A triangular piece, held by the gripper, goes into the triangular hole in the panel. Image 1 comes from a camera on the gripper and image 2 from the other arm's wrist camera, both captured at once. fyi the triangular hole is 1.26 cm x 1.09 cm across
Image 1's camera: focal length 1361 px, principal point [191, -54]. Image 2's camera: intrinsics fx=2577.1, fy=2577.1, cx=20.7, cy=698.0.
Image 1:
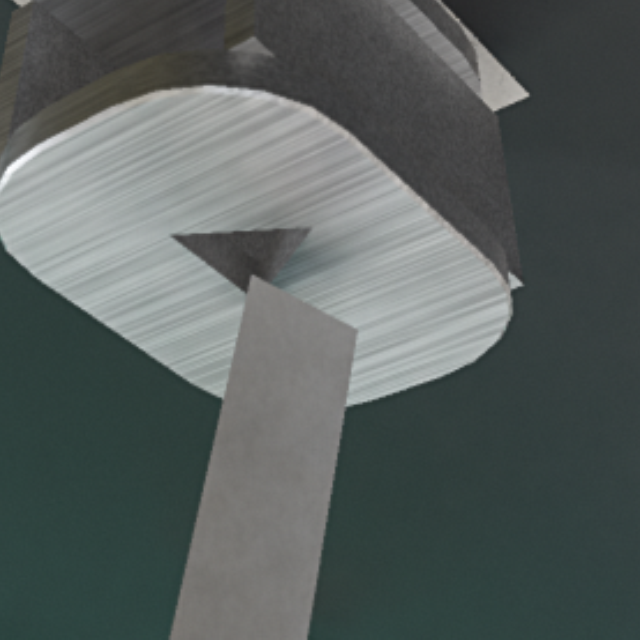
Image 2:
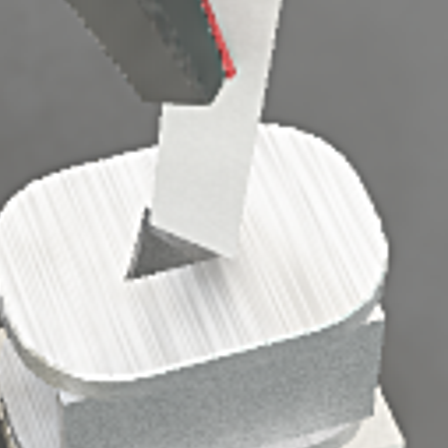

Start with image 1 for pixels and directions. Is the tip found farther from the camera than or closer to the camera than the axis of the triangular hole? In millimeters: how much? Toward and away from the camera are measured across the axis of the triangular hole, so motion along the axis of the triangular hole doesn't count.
farther, 4.0 mm
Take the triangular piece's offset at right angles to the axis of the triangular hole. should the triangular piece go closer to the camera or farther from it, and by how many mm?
closer to the camera, 4.0 mm
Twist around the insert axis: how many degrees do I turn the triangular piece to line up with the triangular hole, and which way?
42°, counterclockwise
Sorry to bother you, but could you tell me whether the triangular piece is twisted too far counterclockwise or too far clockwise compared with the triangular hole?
Clockwise
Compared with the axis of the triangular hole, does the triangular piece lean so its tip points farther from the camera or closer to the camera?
closer
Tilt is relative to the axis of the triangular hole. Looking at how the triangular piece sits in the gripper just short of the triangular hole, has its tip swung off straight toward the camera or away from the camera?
Its tip has swung 7° toward the camera.
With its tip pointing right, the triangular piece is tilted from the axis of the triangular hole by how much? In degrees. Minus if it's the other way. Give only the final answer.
11
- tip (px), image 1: [283, 312]
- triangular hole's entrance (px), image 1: [246, 255]
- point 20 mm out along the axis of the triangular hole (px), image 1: [241, 473]
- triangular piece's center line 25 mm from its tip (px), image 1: [223, 609]
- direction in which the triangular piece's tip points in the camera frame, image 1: [0.23, -0.75, 0.62]
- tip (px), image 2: [202, 220]
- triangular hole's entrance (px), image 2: [163, 247]
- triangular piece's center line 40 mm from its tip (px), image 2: [228, 47]
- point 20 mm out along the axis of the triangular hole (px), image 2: [163, 138]
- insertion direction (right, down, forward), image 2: [0.05, 0.50, 0.87]
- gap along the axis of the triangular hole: 3.0 mm
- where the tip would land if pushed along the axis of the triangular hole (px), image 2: [202, 236]
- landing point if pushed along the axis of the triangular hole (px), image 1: [283, 282]
